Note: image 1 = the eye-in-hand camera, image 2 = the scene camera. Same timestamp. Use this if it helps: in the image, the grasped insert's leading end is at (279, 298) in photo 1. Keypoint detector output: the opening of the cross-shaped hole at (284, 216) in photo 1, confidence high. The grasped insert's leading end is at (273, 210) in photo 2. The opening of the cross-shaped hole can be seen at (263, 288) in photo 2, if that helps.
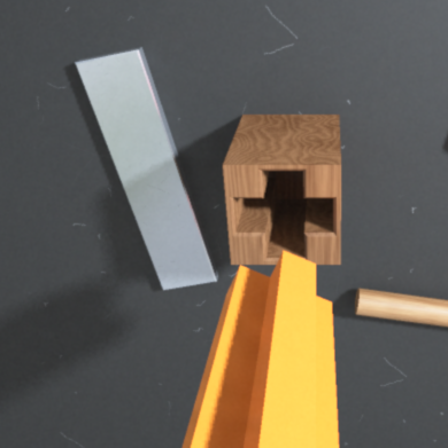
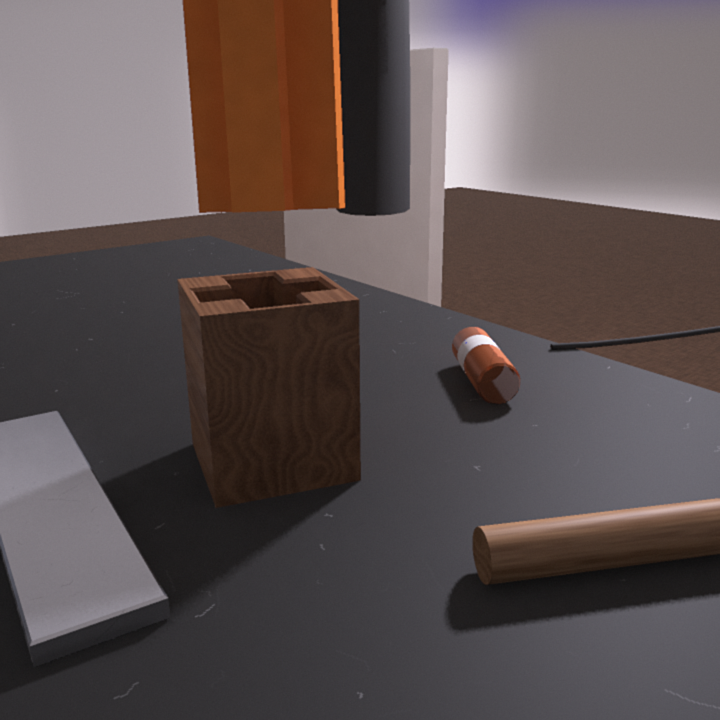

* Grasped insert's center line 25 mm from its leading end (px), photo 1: (274, 339)
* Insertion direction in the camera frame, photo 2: [0.01, 0.94, 0.34]
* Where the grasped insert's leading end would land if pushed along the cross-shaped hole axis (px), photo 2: (278, 305)
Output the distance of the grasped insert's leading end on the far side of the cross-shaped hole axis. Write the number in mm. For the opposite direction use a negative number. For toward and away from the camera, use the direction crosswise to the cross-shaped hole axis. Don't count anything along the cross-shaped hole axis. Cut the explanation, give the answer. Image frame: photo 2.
-18.1
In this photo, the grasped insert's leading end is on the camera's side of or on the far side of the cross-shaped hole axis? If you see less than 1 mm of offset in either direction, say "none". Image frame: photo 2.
Camera's side
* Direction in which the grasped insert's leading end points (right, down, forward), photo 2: [0.03, 0.98, 0.21]
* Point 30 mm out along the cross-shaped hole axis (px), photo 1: (277, 262)
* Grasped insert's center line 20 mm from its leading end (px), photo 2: (268, 125)
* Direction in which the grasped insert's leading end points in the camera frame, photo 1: [-0.02, -0.30, 0.95]
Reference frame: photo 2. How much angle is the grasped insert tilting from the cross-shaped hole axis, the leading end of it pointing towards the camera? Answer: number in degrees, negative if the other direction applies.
7.6
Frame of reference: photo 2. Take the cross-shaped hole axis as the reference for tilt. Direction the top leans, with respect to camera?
Away from the camera.
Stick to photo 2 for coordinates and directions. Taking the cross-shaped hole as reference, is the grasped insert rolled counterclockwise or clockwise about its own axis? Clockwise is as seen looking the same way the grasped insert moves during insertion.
Clockwise
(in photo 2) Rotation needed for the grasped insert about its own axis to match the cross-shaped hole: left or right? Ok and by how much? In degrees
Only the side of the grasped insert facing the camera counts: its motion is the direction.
25.3° right
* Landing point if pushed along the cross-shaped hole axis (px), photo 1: (284, 259)
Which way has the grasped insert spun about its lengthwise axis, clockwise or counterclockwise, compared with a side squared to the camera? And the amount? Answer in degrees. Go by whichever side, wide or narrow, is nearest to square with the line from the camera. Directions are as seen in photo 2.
11.5° clockwise
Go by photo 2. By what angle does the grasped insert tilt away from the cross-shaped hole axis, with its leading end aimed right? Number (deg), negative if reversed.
0.5
